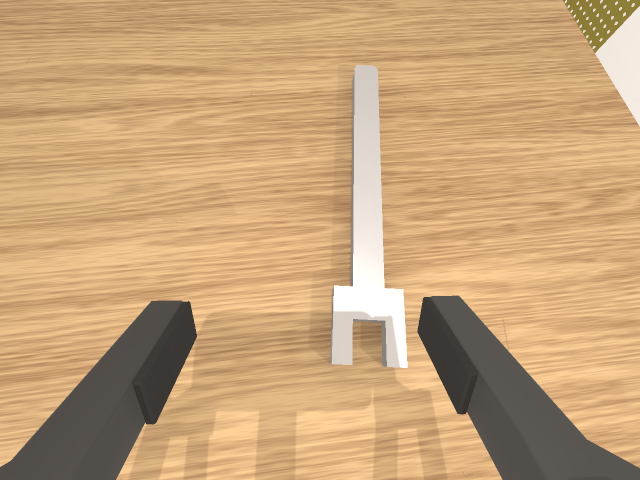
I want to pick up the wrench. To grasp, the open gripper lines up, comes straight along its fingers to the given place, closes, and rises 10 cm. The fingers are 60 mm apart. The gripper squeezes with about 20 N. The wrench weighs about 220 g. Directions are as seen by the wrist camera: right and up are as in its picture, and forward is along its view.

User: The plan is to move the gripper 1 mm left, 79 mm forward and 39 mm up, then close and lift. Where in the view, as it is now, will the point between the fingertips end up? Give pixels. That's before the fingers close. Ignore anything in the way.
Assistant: (312, 205)

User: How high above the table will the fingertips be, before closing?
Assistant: 8 mm

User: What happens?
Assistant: A finger hits the wrench on the way in.
